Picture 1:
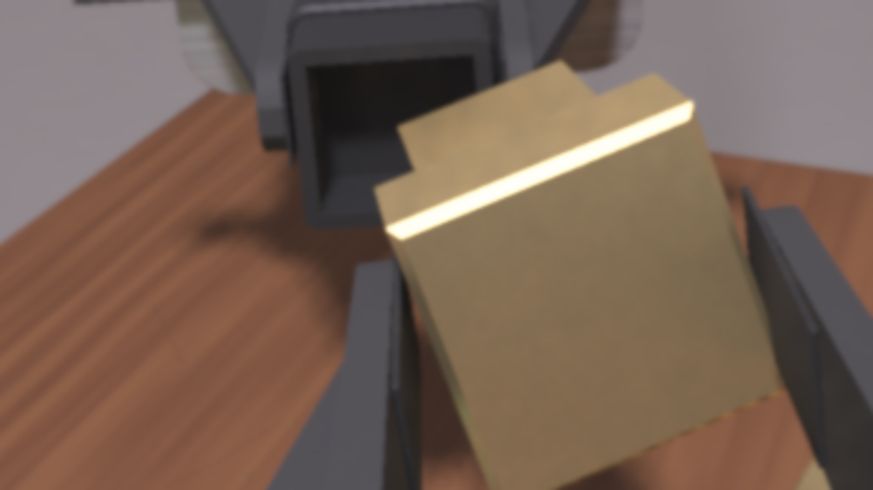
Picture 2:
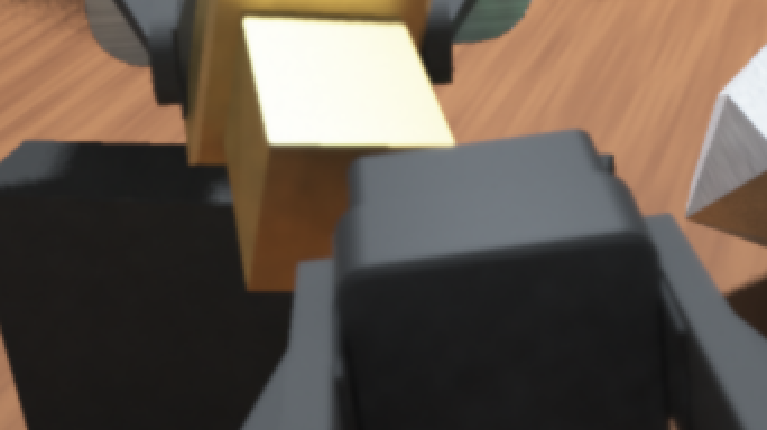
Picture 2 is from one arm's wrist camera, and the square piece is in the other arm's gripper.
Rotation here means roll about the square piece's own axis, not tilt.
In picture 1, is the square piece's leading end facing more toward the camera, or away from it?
Away
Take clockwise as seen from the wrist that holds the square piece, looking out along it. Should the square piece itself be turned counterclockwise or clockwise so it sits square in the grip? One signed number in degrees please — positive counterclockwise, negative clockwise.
-12
